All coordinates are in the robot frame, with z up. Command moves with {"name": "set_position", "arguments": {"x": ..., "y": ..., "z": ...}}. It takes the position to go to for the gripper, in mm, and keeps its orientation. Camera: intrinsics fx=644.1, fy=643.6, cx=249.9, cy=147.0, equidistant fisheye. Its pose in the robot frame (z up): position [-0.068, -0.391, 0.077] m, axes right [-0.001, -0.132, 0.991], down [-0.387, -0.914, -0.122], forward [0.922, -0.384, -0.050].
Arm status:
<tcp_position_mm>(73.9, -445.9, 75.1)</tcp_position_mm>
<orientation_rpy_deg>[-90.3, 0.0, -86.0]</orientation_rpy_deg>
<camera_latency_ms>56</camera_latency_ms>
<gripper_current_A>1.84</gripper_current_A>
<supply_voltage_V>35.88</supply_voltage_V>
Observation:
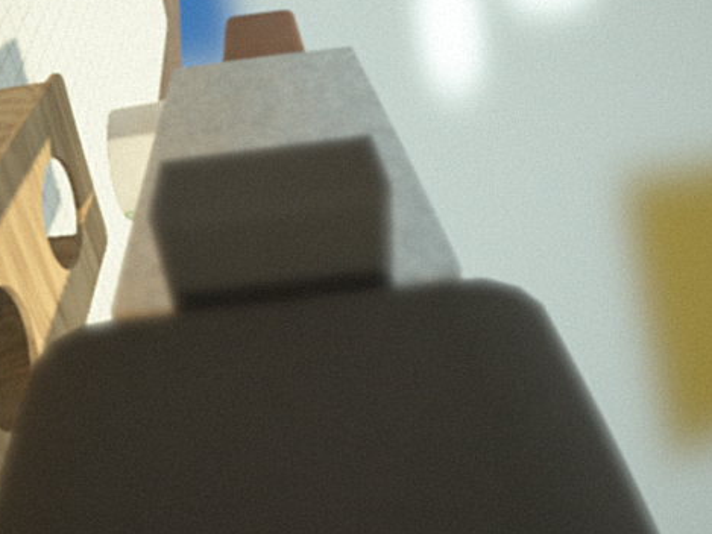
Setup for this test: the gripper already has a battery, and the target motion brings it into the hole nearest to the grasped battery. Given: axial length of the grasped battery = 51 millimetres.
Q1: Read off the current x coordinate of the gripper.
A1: 73.9 mm
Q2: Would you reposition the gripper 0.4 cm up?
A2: {"name": "set_position", "arguments": {"x": 73.9, "y": -445.9, "z": 79.1}}
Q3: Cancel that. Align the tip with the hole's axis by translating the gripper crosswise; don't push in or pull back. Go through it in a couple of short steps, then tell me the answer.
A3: Now at (73.9, -445.9, 75.1)
Move by (-3.6, -8.8, 0.0)
x: 73.9 - 3.6 = 70.3
y: -445.9 - 8.8 = -454.7
z: 75.1 + 0.0 = 75.1
So: {"name": "set_position", "arguments": {"x": 70.3, "y": -454.7, "z": 75.1}}
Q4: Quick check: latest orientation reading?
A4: [-90.3, 0.0, -86.0]
